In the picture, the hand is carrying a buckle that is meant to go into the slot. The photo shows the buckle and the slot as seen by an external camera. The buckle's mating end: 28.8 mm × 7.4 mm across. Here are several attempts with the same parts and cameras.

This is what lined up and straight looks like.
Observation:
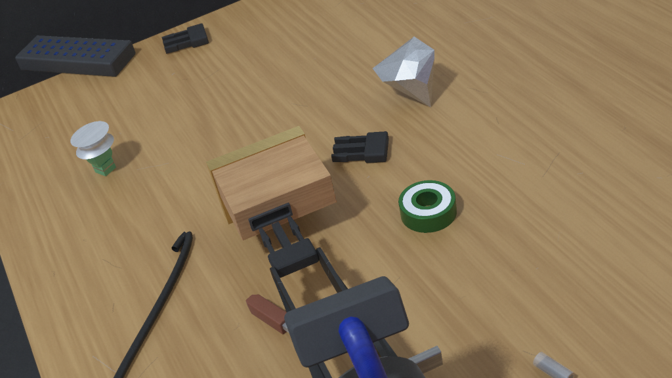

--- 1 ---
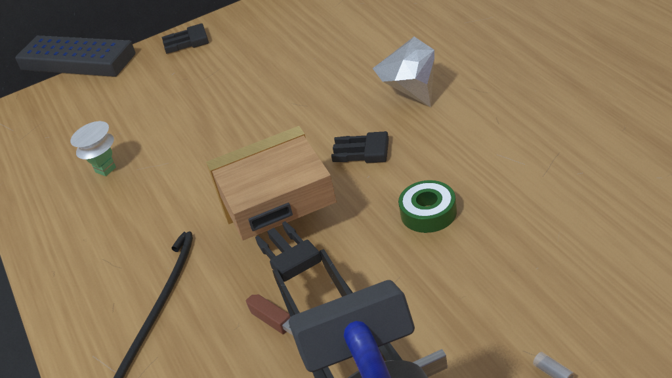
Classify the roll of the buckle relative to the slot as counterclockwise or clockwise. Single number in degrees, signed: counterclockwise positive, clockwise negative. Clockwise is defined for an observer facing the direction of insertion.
0.0

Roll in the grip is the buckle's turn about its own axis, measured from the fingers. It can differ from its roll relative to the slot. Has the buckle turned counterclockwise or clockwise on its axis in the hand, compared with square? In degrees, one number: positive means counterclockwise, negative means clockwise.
+0.1
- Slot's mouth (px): (271, 217)
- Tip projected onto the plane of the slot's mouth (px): (264, 220)
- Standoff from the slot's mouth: 15.5 mm

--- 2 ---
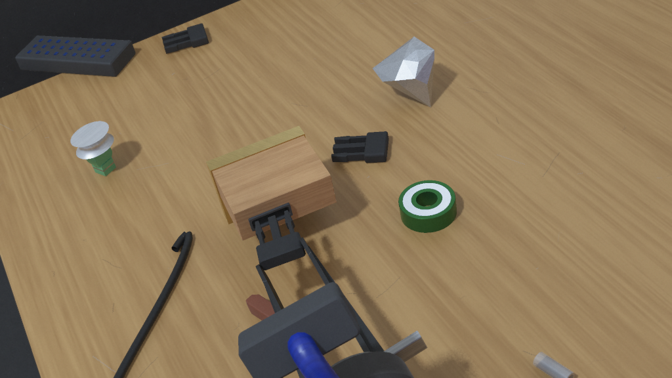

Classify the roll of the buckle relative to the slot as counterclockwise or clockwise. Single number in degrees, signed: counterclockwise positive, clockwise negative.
+5.1

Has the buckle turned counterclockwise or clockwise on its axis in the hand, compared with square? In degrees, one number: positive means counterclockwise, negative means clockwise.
-8.4

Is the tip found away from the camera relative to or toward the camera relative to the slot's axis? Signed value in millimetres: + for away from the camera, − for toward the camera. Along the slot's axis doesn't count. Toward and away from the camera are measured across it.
-5.7
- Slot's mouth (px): (271, 217)
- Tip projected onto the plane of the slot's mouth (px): (268, 212)
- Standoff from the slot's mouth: 8.8 mm
